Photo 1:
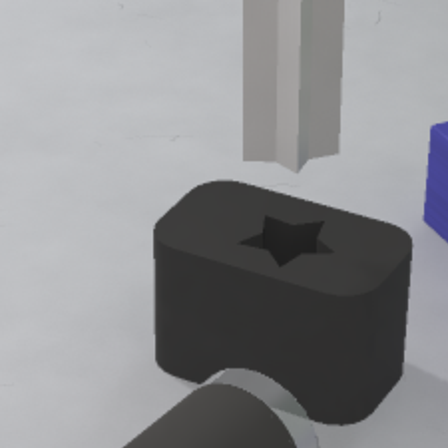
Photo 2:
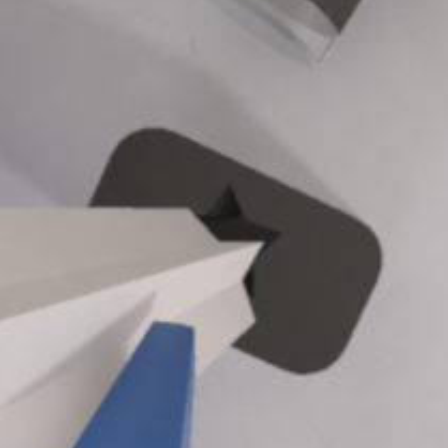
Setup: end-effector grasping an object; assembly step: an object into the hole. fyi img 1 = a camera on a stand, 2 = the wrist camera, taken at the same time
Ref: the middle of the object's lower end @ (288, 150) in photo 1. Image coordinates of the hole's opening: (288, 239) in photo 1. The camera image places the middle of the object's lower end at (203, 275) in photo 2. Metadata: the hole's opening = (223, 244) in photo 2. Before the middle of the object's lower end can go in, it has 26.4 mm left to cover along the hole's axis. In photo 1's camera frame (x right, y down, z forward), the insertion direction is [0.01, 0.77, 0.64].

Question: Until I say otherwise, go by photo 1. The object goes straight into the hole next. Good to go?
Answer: No. Roll the object 19 degrees clockwise, as seen from its tail end. Move the object 0.9 mm to the right and 6.5 mm toward the viewer. Then guide it straight in.
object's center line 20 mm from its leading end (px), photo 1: (289, 87)
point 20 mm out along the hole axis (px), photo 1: (290, 180)
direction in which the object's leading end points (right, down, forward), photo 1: [0.02, 0.79, 0.61]
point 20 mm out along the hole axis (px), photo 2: (205, 245)
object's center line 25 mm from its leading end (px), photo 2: (174, 287)
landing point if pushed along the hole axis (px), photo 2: (227, 270)
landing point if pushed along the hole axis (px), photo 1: (285, 228)

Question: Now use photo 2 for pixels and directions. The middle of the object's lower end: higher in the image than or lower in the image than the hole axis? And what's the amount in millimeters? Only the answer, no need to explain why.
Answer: 6.5 mm lower

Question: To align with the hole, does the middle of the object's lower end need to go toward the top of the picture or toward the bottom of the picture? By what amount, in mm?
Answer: 6.5 mm up
